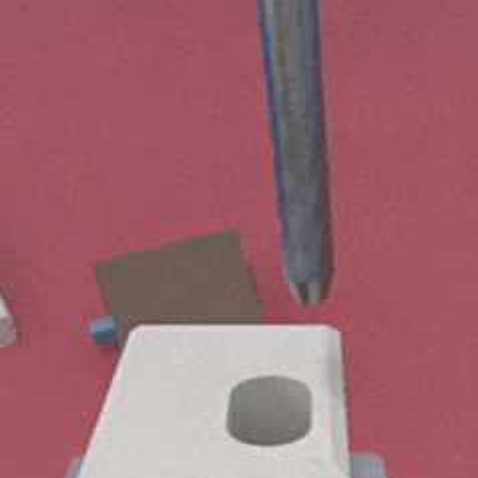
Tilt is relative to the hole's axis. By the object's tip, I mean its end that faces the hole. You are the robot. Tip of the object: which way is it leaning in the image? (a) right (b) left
a

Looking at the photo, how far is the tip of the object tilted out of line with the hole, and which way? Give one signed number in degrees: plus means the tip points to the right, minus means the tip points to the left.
5°

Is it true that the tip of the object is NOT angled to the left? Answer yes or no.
yes

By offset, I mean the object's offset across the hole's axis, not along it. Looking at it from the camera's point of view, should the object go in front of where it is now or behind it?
front

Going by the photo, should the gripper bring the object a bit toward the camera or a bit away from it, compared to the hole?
A bit toward the camera, 3 mm.

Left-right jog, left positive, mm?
6 mm
